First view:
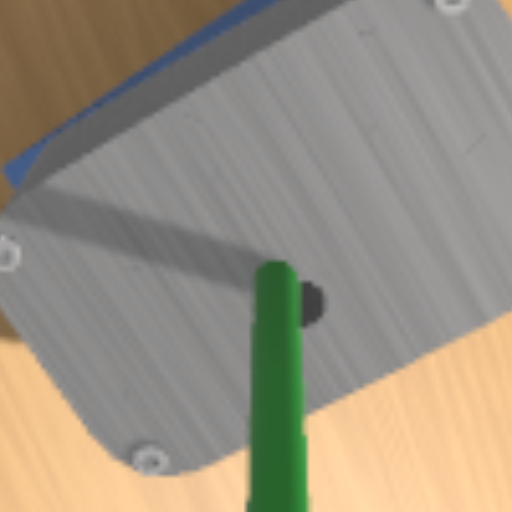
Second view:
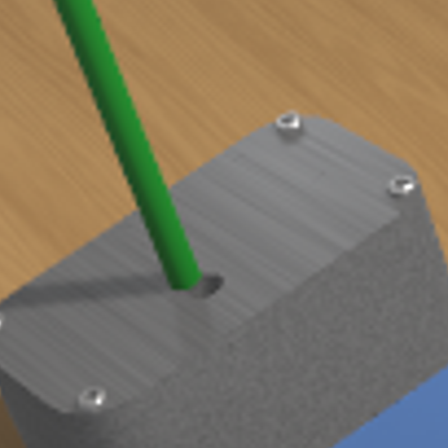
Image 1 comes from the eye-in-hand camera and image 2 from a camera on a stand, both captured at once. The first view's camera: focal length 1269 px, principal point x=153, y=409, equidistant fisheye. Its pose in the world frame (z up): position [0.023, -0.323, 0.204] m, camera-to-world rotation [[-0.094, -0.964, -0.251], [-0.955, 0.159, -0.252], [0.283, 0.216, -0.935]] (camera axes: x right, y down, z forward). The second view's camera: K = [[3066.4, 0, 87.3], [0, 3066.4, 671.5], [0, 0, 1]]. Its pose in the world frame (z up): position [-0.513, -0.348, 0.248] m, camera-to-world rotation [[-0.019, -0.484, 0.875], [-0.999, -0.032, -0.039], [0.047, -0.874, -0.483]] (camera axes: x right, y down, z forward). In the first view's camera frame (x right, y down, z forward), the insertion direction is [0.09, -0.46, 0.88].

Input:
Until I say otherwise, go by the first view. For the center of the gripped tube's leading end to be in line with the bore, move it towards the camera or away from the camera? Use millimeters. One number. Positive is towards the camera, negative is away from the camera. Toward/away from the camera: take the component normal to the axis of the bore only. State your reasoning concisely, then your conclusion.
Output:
The first view: tip at x=275, y=280, bore at x=300, y=304
The second view: tip at x=185, y=279, bore at x=204, y=286
Let g be the gap along the axis, d the offset away from the first view's camera, and s the offset to the right in the first view
s ≈ -3.4 mm
In the first view it looks -3.3 mm out along the axis: 0.38 g + 0.92 d + 0.02 s = -3.3
In the second view it looks 2.5 mm out along the axis: 0.83 g - 0.55 d - 0.09 s = 2.5
Solving: g = 0.2 mm, d = -3.6 mm
Answer: -3.6

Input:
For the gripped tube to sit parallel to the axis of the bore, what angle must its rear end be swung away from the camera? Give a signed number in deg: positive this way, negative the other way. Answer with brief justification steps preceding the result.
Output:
Tip at x=275, y=280
50 mm back along its center line: x=277, y=483
If it were straight, that would be at x=271, y=465
The difference has a component of 18.2 px away from the camera
At about 8.72 px/mm, that's 18.2 / 8.72 = 2.1 mm
Its rear end leans asin(2.1 / 50) = 2° that way, so its tip points towards the camera
Answer: -2

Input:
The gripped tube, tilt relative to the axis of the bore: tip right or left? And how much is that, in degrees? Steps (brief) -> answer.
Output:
Tip at x=275, y=280
50 mm back along its center line: x=277, y=483
If it were straight, that would be at x=271, y=465
The difference has a component of 6.3 px right
At about 10.06 px/mm, that's 6.3 / 10.06 = 0.6 mm
Its rear end leans asin(0.6 / 50) = 1° that way, so its tip points left
Answer: 1° left

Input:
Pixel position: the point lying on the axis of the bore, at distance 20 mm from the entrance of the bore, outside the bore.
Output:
x=302, y=367

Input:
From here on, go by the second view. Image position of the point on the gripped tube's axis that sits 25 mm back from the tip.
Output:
x=140, y=169

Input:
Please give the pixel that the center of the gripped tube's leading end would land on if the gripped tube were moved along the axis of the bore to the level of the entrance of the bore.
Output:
x=185, y=280

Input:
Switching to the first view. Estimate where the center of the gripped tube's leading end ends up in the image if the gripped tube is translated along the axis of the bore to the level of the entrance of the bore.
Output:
x=275, y=279
